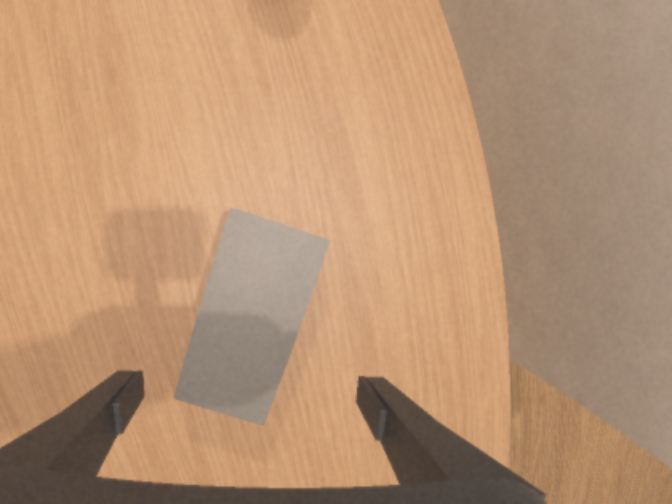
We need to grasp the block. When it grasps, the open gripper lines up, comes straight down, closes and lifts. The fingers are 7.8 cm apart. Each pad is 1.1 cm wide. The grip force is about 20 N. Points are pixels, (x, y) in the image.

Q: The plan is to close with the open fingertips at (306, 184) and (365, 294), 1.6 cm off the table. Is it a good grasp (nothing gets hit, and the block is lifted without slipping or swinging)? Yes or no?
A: No
